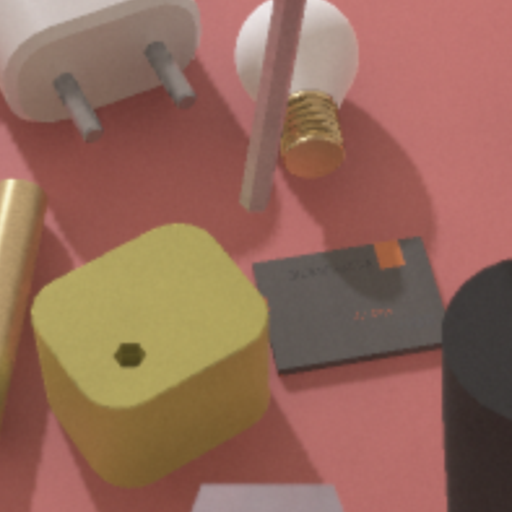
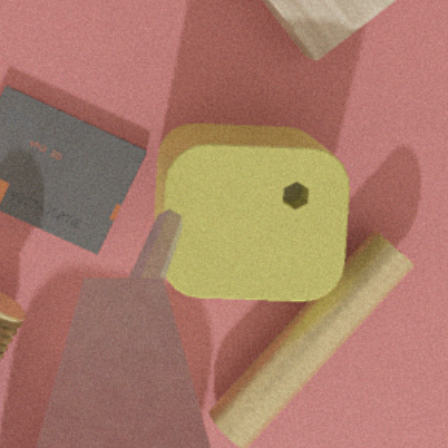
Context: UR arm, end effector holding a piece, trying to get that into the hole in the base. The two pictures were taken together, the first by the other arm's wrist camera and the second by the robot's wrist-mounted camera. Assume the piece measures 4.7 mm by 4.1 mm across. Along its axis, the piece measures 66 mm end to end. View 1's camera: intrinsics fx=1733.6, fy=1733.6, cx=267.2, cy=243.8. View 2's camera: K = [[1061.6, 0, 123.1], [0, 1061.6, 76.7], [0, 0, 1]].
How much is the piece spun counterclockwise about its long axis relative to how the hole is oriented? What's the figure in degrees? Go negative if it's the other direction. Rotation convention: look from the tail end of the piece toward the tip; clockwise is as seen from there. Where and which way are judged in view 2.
3
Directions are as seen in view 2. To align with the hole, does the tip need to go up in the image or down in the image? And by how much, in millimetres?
Down, 0.3 mm
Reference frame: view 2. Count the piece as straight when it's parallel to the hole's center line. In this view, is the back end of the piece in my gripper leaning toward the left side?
Yes
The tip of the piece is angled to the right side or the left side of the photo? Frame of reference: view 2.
It is angled to the right side.
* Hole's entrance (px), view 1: [129, 355]
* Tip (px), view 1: [254, 203]
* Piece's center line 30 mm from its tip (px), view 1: [279, 57]
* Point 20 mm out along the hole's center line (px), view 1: [120, 280]
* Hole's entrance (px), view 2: [295, 195]
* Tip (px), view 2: [169, 222]
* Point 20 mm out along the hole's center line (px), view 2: [318, 222]
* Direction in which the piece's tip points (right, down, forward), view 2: [0.14, -0.11, 0.98]
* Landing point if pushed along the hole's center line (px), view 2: [161, 194]
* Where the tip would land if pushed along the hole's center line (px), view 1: [255, 282]
